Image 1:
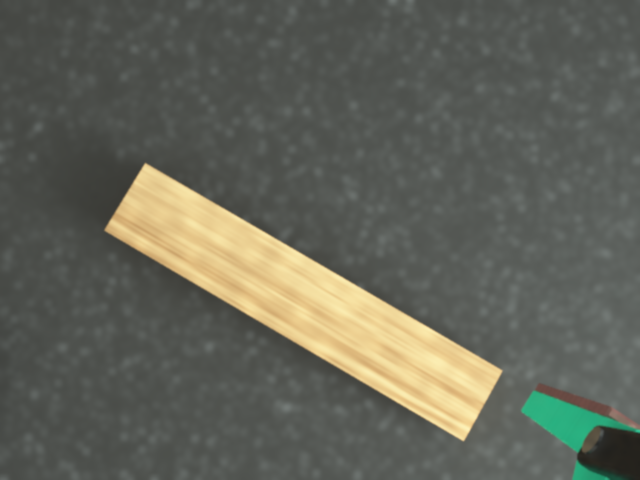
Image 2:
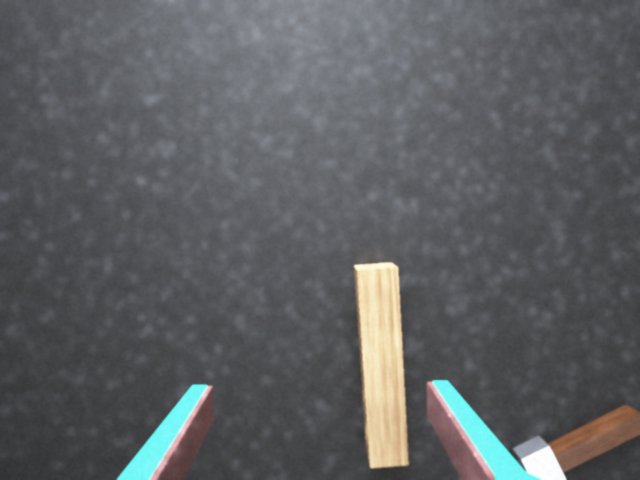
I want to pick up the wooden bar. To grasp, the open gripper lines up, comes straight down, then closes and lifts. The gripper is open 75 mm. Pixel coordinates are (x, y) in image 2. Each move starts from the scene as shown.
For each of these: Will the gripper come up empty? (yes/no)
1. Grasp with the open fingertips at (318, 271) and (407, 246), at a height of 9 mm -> yes
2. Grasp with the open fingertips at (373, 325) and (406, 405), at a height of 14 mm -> yes
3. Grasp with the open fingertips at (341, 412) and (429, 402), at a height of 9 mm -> no
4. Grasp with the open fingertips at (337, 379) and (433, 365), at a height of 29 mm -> yes
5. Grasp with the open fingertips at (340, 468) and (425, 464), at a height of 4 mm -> yes
